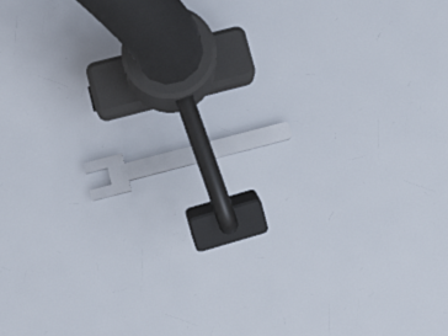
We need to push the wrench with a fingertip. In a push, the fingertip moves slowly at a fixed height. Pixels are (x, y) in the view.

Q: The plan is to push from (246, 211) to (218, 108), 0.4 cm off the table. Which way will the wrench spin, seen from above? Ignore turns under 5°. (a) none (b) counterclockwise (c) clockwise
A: b
